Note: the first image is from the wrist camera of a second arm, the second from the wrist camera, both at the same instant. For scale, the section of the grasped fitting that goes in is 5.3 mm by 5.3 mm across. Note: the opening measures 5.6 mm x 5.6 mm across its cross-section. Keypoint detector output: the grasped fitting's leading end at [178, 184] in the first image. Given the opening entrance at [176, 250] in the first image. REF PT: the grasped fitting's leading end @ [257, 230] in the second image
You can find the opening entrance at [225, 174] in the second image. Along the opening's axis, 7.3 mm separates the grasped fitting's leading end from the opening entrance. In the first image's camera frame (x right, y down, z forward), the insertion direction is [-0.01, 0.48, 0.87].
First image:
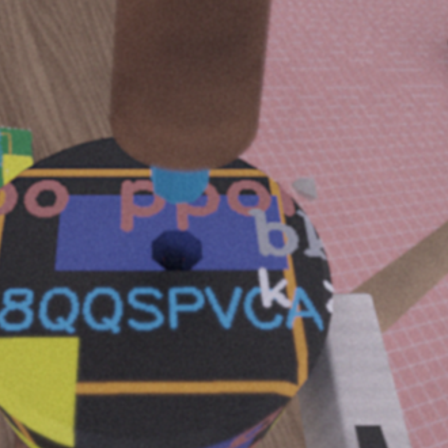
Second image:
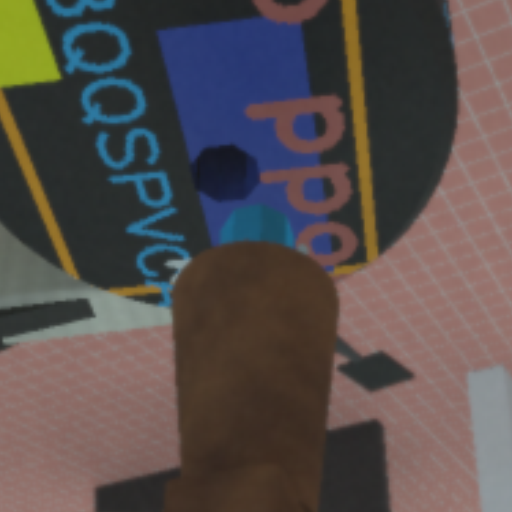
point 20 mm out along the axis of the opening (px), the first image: [190, 95]
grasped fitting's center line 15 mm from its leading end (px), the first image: [190, 44]
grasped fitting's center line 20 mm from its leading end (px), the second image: [252, 432]
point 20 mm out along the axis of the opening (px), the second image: [216, 357]
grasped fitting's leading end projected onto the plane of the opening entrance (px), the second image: [259, 169]
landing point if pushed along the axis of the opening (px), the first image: [175, 229]
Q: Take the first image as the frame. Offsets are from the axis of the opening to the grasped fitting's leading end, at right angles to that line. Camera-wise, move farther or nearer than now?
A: Nearer
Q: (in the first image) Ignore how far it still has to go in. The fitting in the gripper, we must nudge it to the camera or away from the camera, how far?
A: To the camera, 2.8 mm.
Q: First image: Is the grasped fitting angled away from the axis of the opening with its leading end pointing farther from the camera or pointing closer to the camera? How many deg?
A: 0 degrees
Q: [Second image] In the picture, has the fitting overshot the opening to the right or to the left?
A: It has overshot to the right.
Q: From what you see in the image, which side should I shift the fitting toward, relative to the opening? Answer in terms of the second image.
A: The left
